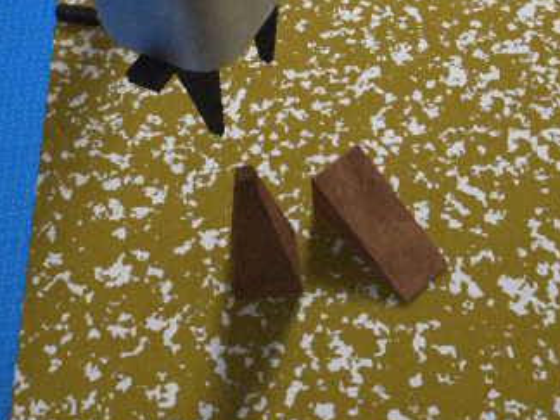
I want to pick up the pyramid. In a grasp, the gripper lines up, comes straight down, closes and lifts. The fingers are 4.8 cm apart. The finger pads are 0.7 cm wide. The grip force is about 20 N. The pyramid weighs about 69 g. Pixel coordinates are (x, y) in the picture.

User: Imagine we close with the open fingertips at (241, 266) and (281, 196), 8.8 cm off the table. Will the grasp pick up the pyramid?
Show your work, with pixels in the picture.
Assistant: Way in: clear.
The fingers overlap it by 1.5 cm from their tips.
They only catch its edge, so the first finger pushes it aside.
Answer: No
